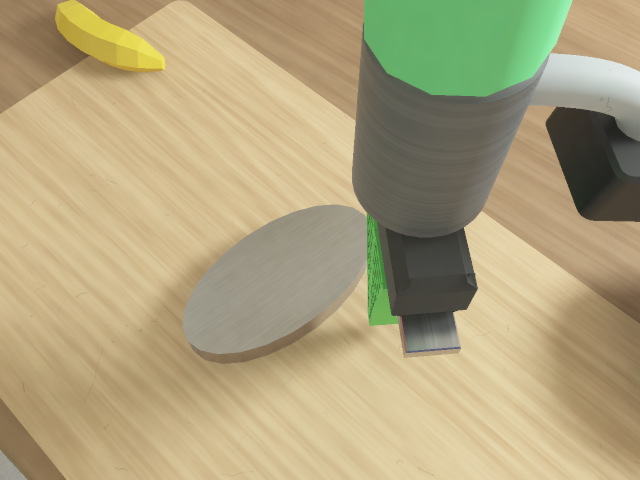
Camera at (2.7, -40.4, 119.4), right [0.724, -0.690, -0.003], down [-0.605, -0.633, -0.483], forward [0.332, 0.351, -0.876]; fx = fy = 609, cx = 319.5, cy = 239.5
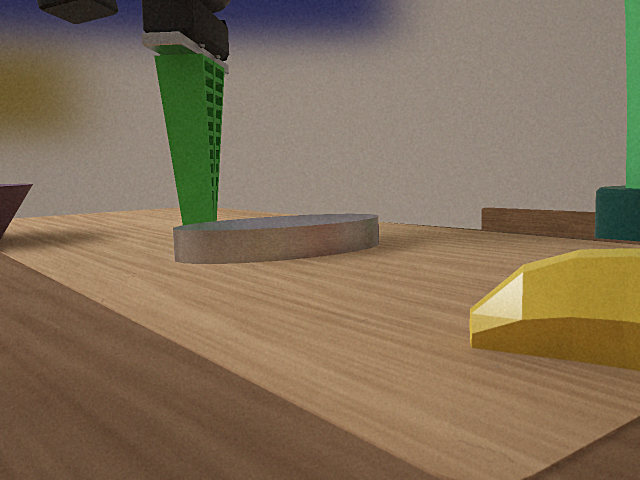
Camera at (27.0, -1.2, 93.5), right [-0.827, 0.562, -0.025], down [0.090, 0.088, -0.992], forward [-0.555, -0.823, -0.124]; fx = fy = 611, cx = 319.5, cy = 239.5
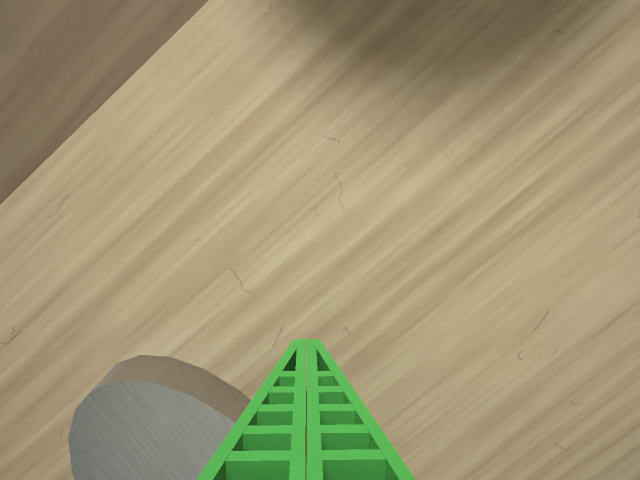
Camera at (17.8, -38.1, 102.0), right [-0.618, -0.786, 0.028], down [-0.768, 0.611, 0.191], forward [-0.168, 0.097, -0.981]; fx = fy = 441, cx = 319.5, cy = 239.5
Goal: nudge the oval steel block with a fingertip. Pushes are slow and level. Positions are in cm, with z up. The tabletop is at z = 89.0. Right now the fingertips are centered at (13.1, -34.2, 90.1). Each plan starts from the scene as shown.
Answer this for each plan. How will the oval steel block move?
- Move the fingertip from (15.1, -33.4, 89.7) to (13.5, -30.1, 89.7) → It slides, and turns counterclockwise by about 15° (seen from above).
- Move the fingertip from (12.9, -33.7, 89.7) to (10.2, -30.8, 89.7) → It slides, and turns clockwise by about 15° (seen from above).
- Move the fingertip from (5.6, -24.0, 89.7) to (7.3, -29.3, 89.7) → It slides, and turns counterclockwise by about 25° (seen from above).
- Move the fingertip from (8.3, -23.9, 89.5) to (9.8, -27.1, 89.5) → It slides along with almost no turn.
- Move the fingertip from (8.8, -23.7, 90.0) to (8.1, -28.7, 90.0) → It slides, and turns counterclockwise by about 30° (seen from above).
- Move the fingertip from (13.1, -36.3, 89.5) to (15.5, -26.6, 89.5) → It slides, and turns counterclockwise by about 40° (seen from above).
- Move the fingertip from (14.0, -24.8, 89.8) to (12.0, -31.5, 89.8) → It slides, and turns clockwise by about 45° (seen from above).
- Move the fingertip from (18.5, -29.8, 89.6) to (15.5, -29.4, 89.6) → It slides along with almost no turn.
